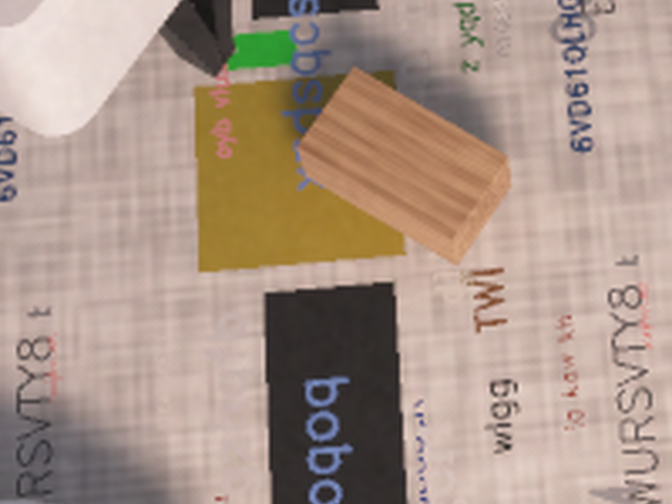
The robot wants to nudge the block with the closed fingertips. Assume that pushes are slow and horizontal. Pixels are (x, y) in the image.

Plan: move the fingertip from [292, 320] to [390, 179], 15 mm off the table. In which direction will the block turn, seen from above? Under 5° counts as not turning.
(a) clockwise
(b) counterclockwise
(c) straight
c
